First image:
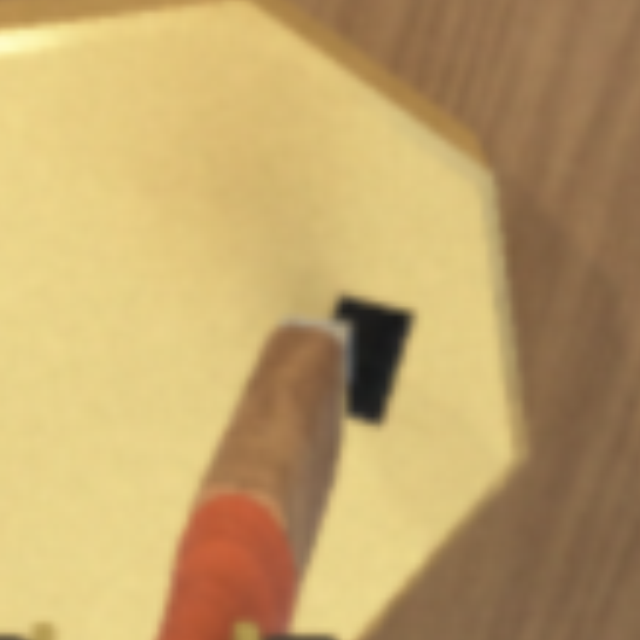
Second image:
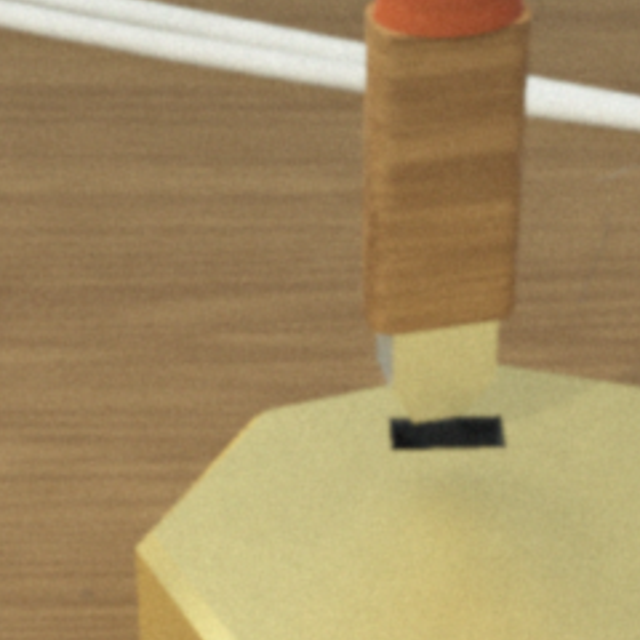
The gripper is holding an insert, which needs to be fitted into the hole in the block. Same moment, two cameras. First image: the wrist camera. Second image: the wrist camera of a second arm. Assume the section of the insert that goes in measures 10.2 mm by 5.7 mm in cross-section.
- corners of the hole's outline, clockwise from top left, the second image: [392, 419], [497, 417], [502, 446], [395, 448]
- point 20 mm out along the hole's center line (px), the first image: [381, 459]
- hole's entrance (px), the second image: [447, 432]
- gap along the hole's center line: 5 mm
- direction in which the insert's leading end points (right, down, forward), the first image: [0.29, -0.18, 0.94]
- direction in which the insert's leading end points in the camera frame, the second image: [-0.13, 0.81, 0.57]
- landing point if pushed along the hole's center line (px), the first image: [317, 333]

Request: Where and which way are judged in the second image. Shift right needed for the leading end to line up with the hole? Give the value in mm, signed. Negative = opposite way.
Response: 1

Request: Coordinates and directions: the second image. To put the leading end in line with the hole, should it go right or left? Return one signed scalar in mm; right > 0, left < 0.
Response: 1

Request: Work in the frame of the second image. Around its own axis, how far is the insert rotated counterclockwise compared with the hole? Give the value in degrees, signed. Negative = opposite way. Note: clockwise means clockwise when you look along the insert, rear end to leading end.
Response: 12.7

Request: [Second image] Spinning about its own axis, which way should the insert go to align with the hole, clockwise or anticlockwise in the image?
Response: It should go clockwise.
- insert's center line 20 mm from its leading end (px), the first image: [288, 443]
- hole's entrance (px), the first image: [360, 360]

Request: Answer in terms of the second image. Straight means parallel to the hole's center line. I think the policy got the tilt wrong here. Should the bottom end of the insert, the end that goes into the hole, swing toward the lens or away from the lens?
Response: toward

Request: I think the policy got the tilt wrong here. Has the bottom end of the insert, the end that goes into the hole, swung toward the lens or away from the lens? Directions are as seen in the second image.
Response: away
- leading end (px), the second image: [434, 410]

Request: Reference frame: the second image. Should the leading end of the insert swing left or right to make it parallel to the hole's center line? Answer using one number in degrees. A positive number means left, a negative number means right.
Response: -1.2
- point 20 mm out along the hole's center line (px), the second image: [449, 252]
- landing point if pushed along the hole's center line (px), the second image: [434, 453]

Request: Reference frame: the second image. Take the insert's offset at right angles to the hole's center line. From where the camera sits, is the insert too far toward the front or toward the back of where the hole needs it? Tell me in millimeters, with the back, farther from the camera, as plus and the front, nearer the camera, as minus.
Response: -4 mm

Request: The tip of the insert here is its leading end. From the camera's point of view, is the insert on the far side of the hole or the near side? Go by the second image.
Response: The near side
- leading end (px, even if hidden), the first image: [321, 355]

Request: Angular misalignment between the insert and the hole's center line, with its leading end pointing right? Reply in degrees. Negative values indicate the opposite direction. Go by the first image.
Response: 10.5

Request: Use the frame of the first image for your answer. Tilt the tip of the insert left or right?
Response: Left

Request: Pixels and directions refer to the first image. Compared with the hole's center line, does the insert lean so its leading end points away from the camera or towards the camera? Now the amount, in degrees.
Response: 4.4° away

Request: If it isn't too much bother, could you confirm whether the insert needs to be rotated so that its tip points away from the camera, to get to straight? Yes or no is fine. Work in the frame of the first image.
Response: No

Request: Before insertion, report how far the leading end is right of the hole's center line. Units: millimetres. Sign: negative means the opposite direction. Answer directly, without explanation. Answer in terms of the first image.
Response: -3

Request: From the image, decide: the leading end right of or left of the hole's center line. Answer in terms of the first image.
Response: left
